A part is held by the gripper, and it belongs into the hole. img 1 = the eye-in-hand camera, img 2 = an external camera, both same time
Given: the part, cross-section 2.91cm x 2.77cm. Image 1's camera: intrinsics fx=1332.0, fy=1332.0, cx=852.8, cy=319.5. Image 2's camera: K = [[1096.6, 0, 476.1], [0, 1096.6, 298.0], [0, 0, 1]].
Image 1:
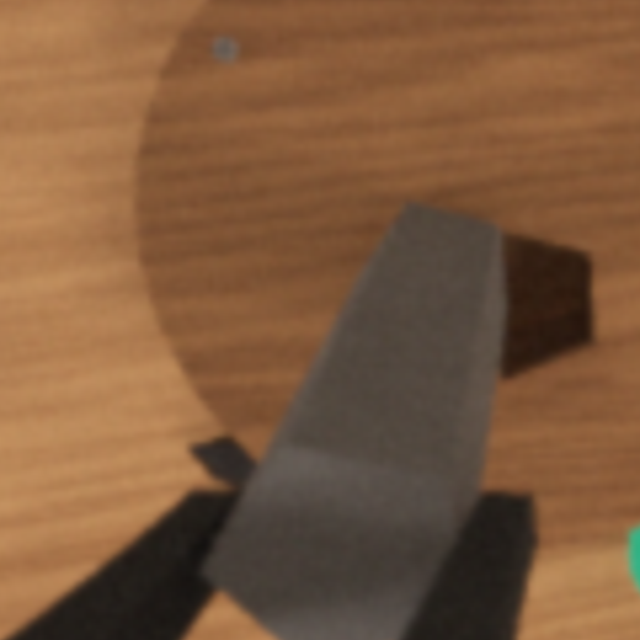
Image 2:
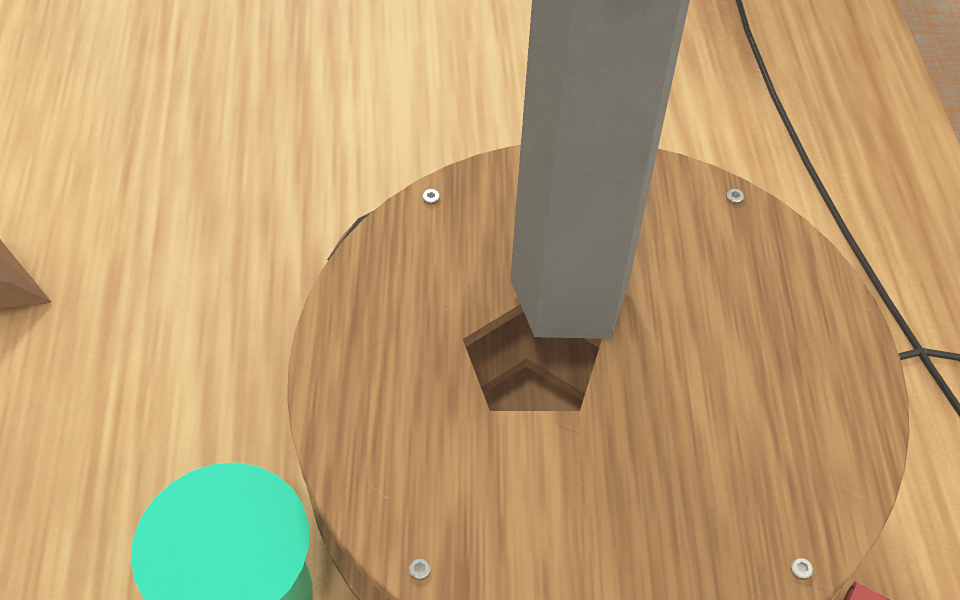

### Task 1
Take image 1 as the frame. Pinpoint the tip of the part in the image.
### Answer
(439, 270)
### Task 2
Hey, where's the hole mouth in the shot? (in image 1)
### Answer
(524, 304)
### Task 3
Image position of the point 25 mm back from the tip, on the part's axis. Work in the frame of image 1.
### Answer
(427, 307)
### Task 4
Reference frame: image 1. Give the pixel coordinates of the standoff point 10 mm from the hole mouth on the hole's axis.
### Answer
(525, 319)
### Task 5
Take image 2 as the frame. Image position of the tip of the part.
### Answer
(570, 296)
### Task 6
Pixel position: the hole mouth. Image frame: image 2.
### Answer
(533, 358)
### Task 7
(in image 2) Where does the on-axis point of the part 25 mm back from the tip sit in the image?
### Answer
(580, 227)
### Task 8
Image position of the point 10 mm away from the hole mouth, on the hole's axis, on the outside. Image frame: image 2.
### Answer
(534, 334)
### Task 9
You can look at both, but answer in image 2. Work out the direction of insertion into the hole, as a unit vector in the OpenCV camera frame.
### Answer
[0.00, 0.58, 0.82]
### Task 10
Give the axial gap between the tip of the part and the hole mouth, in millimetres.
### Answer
2.9
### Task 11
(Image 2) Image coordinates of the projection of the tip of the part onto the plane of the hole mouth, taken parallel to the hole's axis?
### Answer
(569, 303)
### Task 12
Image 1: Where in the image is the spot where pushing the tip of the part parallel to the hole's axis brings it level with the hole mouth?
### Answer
(440, 266)
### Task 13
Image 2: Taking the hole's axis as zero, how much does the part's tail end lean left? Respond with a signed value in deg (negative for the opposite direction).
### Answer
-1
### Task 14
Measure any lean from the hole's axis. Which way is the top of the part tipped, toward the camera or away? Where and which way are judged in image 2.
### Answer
away
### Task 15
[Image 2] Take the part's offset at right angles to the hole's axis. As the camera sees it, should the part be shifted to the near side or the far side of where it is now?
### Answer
the near side
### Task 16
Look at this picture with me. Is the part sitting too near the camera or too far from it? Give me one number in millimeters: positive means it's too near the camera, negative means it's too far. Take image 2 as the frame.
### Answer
-16.8 mm
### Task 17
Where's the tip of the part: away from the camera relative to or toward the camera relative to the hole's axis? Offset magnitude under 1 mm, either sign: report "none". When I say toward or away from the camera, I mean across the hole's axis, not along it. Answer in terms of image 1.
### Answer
toward
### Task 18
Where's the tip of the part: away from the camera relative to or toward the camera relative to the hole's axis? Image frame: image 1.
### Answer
toward
